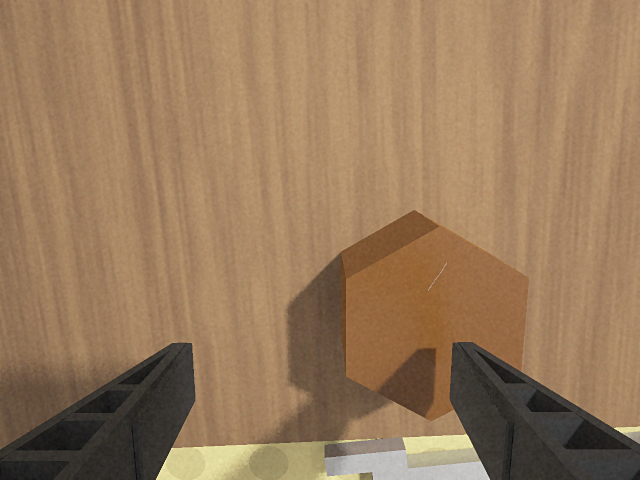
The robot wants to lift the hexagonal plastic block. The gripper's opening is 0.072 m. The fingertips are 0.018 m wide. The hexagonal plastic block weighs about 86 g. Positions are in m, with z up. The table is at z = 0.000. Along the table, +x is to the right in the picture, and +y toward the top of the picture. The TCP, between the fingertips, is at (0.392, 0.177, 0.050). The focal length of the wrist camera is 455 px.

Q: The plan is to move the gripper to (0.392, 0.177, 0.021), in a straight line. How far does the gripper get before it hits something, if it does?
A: About 0.013 m

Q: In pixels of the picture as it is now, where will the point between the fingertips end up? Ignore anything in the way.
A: (322, 331)

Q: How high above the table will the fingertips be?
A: 0.021 m

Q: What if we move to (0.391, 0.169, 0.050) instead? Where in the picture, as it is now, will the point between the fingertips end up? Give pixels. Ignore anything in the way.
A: (317, 399)

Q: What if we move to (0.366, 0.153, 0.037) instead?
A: (241, 421)

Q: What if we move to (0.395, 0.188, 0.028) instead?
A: (332, 307)

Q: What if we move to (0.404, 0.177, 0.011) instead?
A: (353, 320)
